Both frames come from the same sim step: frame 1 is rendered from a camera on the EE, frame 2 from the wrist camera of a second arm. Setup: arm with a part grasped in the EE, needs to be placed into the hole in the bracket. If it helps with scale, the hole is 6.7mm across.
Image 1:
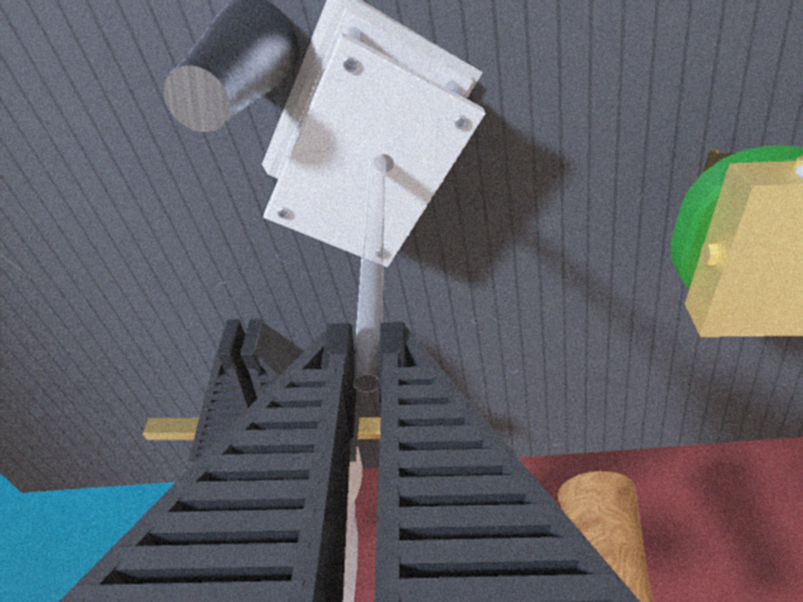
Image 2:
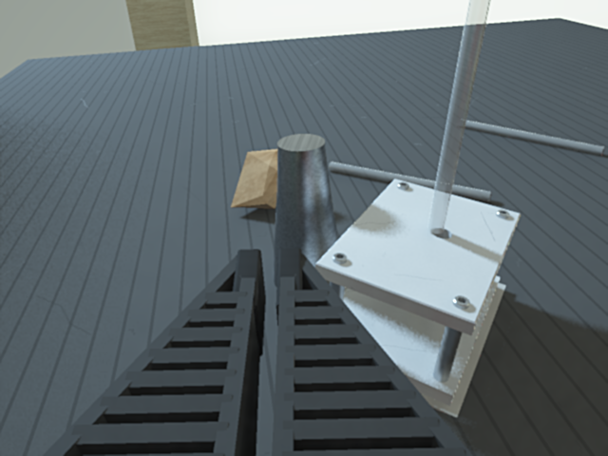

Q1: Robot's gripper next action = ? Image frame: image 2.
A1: Shift the part 2.4 mm to the right and 0.5 mm nearer to the camera. Then slide it straight in.
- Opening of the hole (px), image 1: (384, 163)
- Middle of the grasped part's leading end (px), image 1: (377, 160)
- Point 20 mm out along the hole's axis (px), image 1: (384, 193)
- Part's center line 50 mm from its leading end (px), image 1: (373, 249)
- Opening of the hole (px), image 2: (442, 233)
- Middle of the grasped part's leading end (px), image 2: (435, 229)
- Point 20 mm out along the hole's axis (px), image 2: (454, 181)
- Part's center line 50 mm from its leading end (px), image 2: (463, 84)
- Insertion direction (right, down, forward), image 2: [-0.04, 0.84, 0.55]
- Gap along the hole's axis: 0.7 mm
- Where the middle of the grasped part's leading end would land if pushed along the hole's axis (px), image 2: (435, 231)
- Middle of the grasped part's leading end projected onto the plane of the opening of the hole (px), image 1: (377, 159)
